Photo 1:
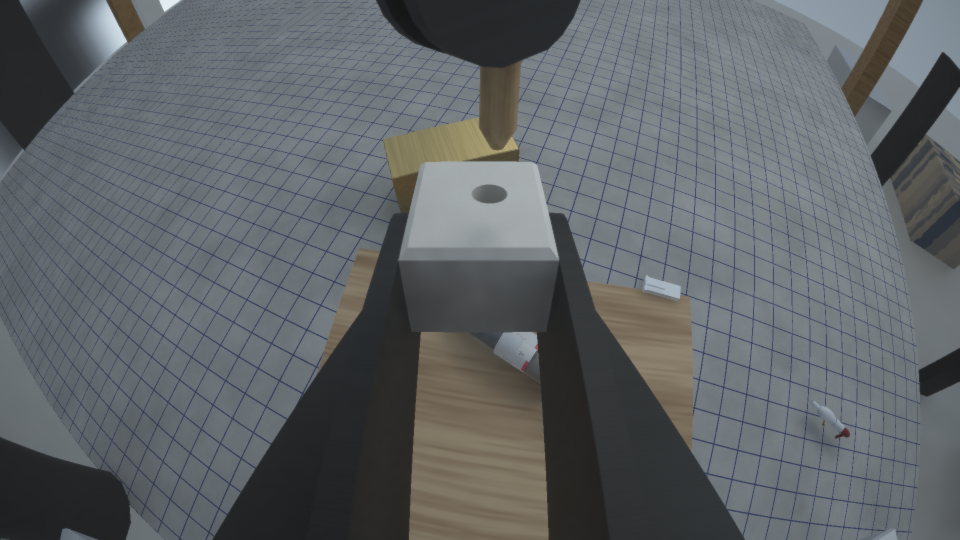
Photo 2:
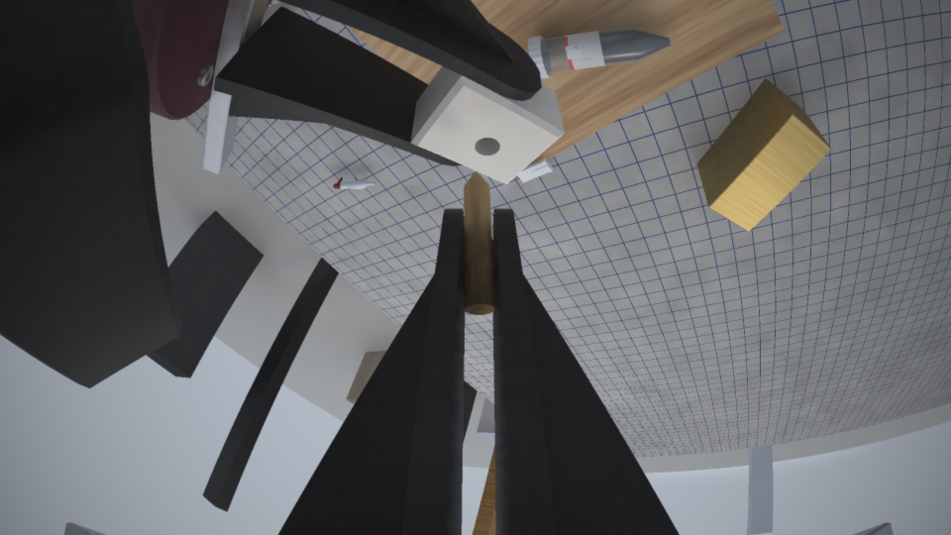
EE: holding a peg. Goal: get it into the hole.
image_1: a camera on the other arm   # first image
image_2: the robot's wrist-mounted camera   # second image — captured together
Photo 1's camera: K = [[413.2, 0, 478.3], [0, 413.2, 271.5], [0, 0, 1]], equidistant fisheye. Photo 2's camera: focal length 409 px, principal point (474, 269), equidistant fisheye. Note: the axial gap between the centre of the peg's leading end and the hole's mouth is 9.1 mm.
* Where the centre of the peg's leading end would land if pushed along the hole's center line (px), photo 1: (495, 202)
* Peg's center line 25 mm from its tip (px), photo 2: (479, 290)
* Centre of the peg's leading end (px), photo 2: (476, 175)
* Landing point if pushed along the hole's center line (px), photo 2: (476, 144)
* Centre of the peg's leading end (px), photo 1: (496, 147)
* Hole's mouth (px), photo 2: (487, 146)

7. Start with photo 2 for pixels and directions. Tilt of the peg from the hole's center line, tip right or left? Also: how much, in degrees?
Left, 1°
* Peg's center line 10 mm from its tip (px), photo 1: (500, 77)
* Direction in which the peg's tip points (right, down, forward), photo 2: [-0.02, -0.89, 0.45]
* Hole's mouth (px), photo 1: (489, 193)
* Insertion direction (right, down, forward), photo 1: [0.00, 0.73, 0.68]
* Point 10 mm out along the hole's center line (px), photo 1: (490, 134)

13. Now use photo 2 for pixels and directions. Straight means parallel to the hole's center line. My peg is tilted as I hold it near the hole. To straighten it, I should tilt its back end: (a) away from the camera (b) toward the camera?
b

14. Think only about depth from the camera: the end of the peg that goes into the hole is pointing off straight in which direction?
Toward the camera

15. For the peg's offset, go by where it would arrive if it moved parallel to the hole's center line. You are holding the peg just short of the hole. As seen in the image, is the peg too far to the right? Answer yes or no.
No

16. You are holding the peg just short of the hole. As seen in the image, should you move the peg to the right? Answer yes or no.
Yes
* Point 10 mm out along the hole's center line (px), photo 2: (488, 181)

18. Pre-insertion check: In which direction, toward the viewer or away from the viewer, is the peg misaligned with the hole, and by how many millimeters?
Toward the viewer, 0.7 mm

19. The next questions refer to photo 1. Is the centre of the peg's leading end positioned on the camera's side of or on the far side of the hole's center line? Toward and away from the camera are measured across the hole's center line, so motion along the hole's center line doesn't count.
Camera's side
